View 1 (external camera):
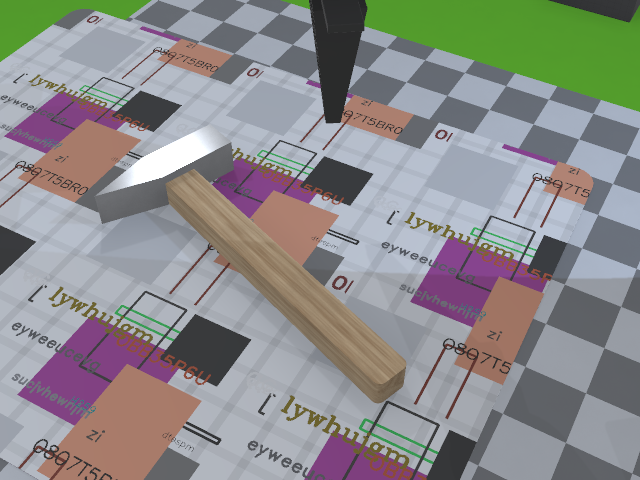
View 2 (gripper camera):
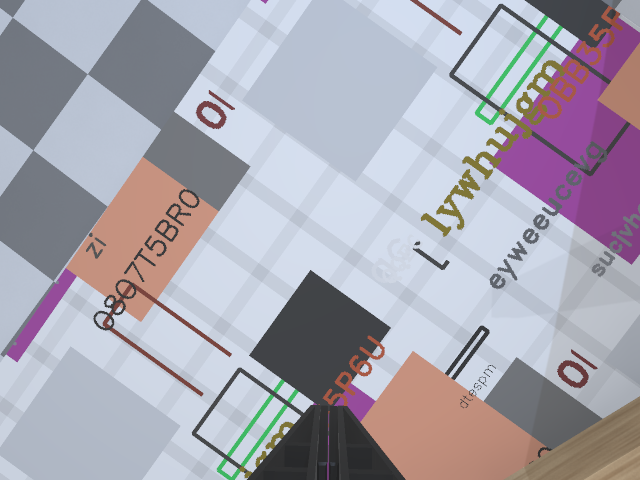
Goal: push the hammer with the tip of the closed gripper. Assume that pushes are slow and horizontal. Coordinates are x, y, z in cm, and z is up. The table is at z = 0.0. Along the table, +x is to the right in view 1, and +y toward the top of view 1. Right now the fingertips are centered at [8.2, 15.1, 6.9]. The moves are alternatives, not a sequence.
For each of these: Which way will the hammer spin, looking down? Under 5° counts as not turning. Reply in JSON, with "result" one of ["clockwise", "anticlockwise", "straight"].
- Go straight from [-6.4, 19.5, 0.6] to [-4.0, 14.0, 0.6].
{"result": "straight"}
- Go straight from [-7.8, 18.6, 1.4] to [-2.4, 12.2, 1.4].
{"result": "straight"}
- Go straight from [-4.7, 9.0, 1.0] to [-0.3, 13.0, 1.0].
{"result": "anticlockwise"}
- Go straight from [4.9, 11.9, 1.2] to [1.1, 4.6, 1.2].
{"result": "clockwise"}
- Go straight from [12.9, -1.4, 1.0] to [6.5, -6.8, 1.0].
{"result": "clockwise"}
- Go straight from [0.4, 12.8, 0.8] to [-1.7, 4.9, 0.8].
{"result": "clockwise"}
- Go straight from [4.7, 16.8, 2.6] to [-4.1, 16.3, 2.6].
{"result": "anticlockwise"}
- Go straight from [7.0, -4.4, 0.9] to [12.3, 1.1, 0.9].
{"result": "anticlockwise"}
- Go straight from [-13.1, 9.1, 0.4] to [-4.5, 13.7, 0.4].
{"result": "straight"}
